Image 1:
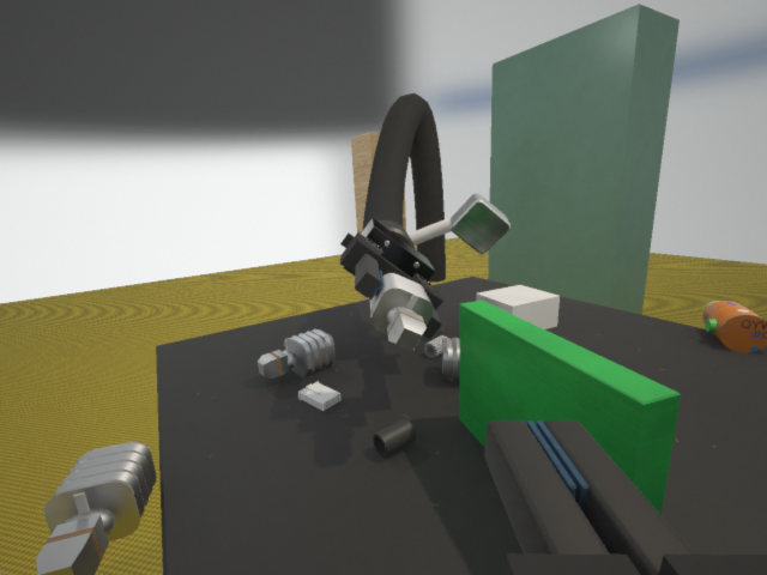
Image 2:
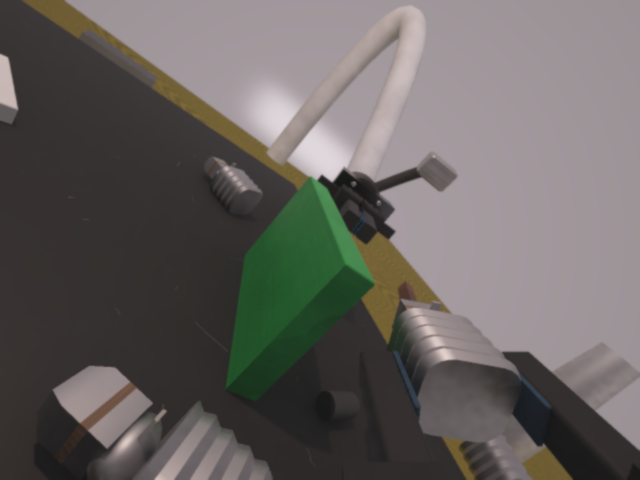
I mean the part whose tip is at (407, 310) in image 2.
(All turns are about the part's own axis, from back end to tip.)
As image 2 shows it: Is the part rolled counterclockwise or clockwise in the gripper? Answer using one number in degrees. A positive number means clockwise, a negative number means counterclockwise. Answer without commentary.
11.5
